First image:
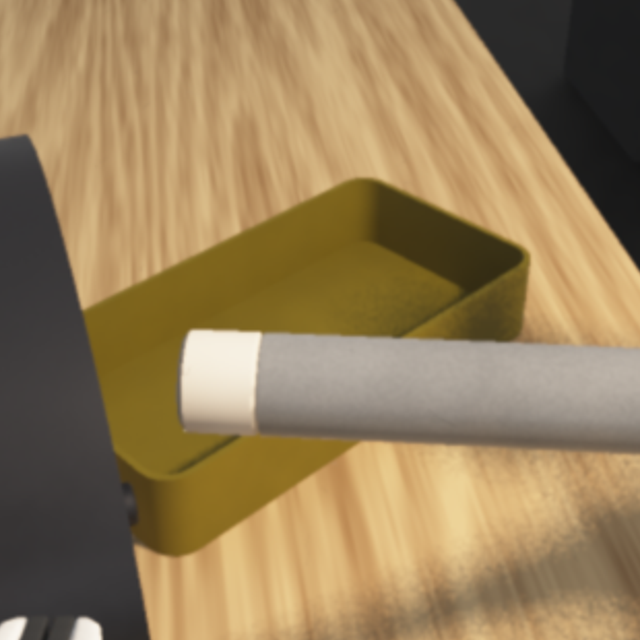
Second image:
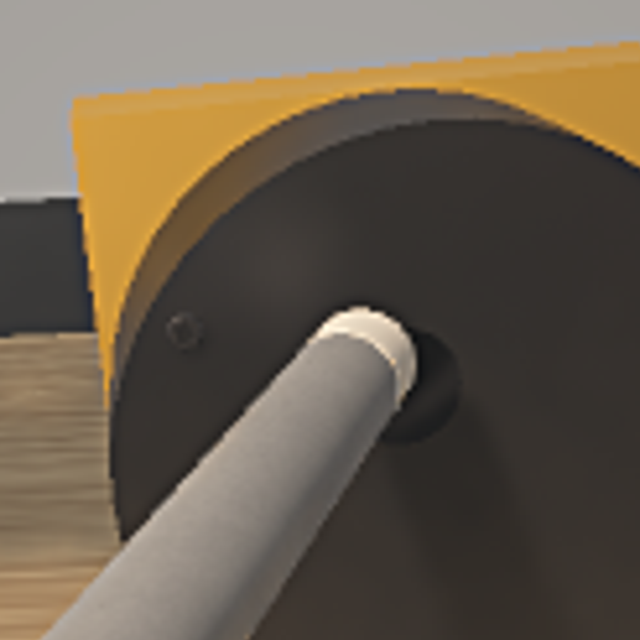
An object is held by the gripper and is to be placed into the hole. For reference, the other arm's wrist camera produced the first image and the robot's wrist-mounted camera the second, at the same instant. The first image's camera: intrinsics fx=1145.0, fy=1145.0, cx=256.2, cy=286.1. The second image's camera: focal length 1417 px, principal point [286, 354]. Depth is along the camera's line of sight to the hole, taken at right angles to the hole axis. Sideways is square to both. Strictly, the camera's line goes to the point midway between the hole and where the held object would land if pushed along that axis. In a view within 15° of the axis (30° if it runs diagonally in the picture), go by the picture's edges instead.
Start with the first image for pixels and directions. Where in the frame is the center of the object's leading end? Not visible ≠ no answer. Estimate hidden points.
[185, 380]

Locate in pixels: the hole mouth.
[87, 424]

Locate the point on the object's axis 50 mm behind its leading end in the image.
[469, 393]

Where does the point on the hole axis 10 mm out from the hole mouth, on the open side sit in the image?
[139, 412]

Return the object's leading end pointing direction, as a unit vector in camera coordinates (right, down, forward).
[-0.99, -0.04, 0.11]

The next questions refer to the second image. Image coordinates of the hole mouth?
[401, 387]

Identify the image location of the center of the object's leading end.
[365, 358]

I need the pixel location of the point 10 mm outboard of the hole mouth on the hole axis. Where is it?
[412, 405]

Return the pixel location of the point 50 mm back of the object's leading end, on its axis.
[278, 471]

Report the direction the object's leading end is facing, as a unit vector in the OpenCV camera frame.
[0.29, -0.32, 0.90]

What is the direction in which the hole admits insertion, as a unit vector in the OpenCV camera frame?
[-0.11, -0.30, 0.95]

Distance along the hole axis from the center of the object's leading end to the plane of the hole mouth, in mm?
17.5 mm

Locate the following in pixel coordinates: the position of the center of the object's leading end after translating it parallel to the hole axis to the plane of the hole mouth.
[349, 330]

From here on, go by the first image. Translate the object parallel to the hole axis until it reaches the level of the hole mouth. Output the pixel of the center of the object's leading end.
[88, 402]

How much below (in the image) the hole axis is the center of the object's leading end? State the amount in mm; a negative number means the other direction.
-3.8

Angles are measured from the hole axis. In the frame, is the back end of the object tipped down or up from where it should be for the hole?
down

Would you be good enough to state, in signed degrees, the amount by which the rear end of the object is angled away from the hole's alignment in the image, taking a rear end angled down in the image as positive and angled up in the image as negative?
+15°

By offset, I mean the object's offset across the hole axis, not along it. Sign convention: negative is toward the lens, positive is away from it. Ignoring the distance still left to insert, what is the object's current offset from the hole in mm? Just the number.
-14.9

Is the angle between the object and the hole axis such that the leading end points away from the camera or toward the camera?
away

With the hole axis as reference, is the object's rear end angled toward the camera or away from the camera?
toward

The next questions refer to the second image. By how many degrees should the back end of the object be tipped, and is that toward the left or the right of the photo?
22°, toward the right.
